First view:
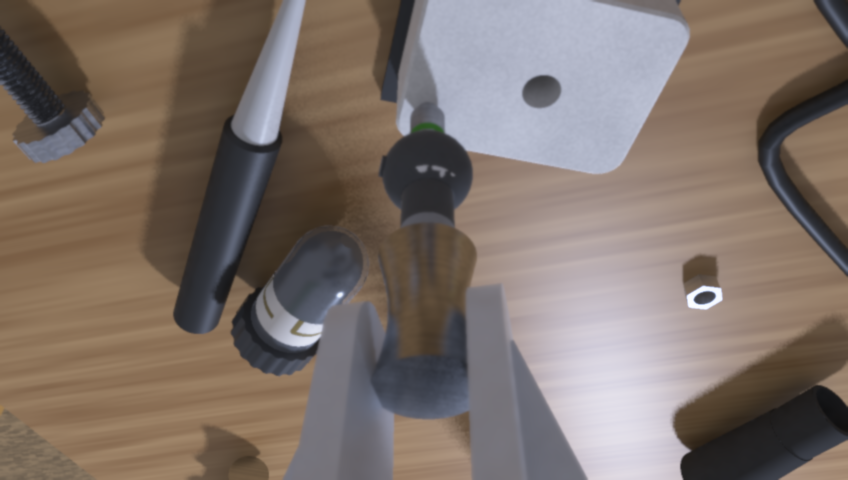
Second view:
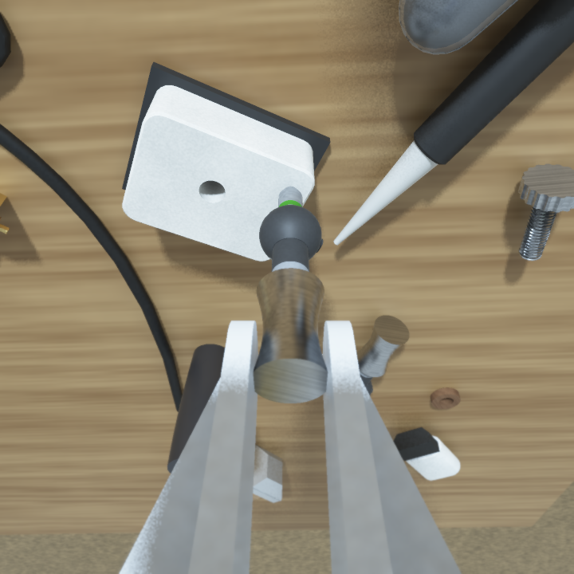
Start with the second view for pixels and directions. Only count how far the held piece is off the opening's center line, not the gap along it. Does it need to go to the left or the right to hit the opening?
left
